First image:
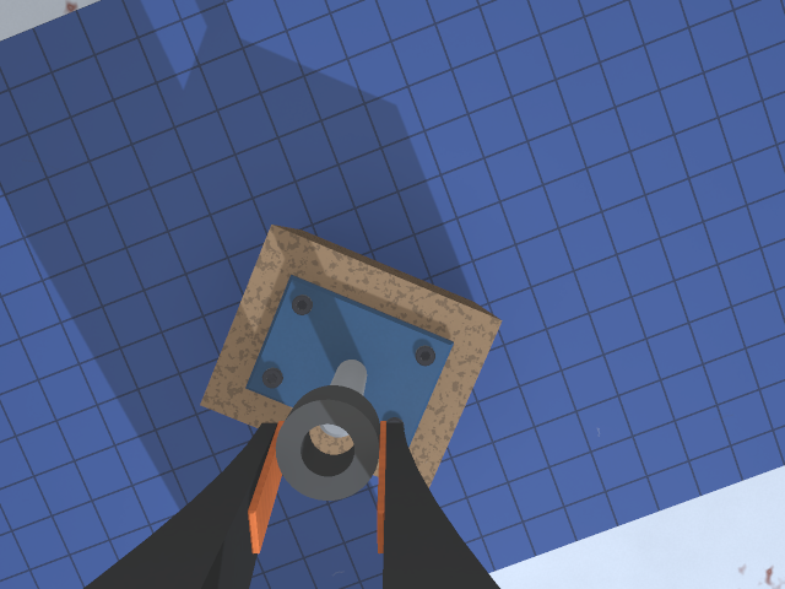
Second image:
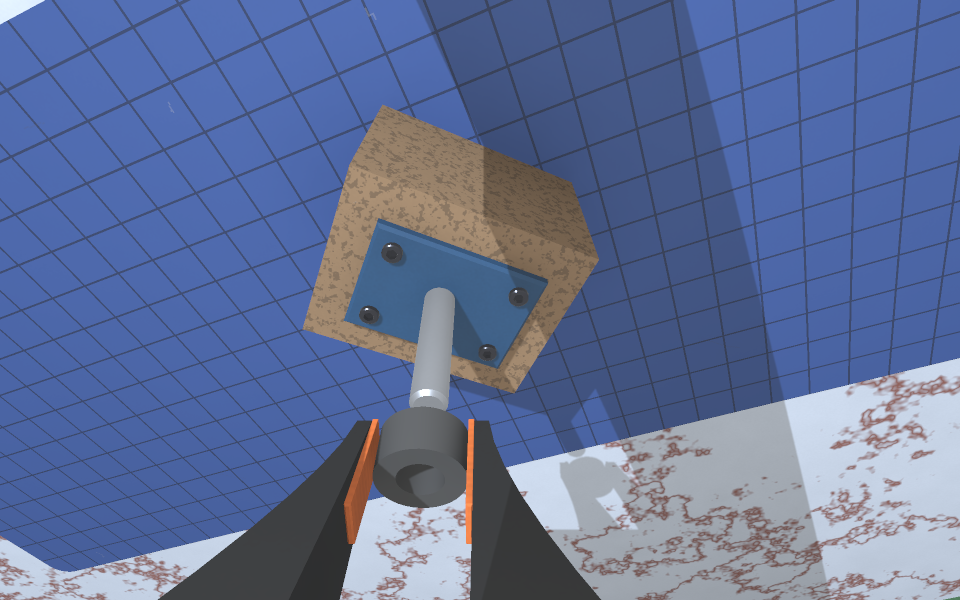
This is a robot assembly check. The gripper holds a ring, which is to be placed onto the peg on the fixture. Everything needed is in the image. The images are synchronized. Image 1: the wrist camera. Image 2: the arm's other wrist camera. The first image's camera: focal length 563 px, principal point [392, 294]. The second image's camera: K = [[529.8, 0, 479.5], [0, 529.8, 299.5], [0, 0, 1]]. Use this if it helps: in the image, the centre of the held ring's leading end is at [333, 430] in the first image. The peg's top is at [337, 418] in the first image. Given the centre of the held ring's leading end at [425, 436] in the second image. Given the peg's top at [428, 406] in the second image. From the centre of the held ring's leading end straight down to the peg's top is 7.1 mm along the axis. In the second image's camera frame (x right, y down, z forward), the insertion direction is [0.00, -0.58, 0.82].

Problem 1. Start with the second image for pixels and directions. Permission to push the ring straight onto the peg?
Yes. It's lined up and straight, so guide it straight on.
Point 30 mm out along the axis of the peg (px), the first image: [315, 490]
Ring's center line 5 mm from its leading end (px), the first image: [330, 441]
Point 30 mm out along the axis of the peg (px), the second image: [411, 559]
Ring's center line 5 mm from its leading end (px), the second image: [422, 458]
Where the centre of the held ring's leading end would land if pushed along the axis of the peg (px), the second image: [428, 407]
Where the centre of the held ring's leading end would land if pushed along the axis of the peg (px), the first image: [337, 418]
